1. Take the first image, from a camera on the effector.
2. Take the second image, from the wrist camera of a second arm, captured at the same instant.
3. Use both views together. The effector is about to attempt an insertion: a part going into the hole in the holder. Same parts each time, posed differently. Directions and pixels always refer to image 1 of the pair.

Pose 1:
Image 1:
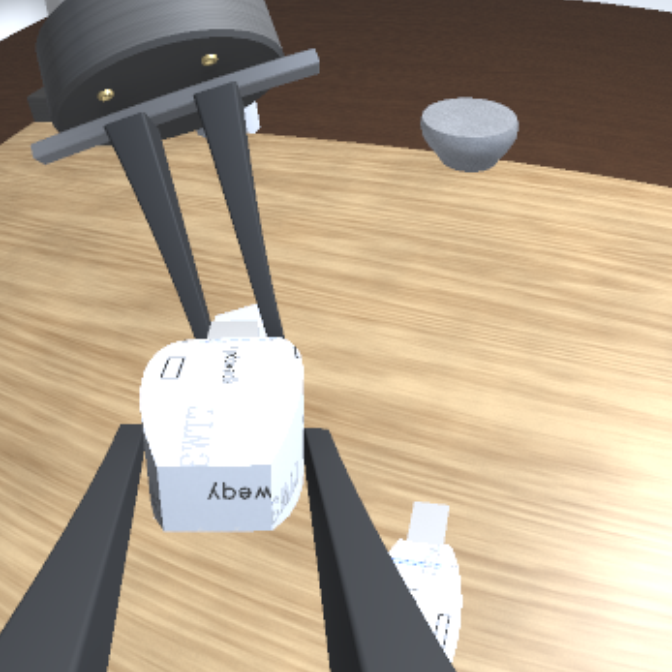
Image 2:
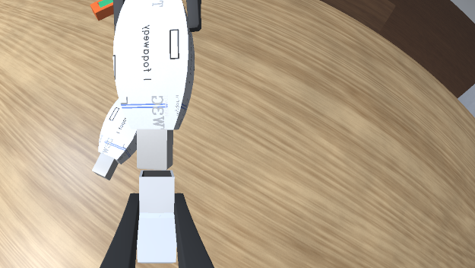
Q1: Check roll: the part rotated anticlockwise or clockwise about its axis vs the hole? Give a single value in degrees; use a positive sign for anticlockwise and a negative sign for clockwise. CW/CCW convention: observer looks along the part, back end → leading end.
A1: -15

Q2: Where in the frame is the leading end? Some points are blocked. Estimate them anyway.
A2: (235, 342)

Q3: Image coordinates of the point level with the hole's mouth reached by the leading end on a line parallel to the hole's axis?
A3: (236, 337)

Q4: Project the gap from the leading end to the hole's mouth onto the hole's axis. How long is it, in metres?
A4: 0.0053 m

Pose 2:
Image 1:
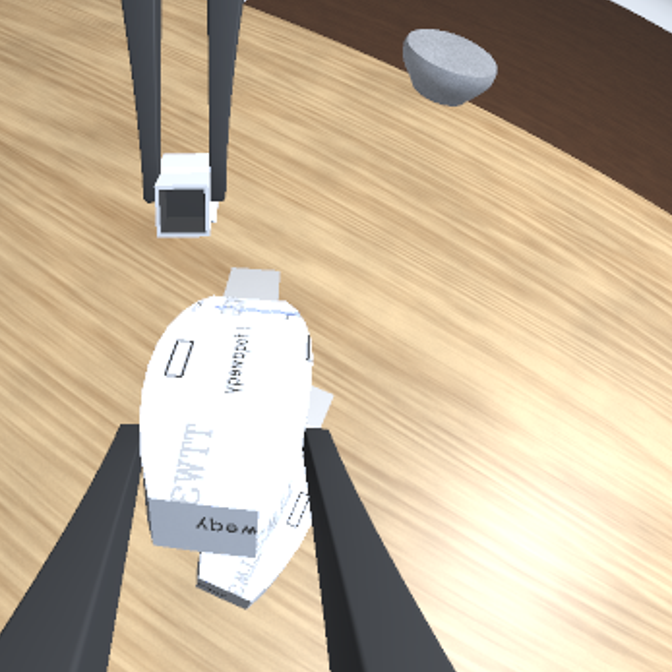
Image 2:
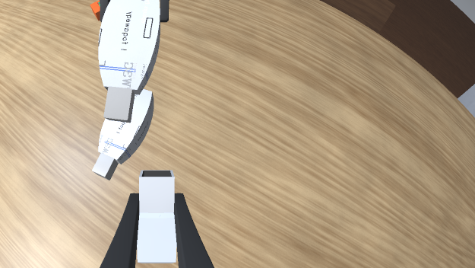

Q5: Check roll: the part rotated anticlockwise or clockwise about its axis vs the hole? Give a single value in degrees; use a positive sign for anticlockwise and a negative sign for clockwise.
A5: -2

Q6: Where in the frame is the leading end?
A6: (255, 289)

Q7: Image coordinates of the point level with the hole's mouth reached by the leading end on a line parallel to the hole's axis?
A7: (252, 257)

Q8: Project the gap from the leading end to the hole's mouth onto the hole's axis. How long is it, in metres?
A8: 0.0260 m
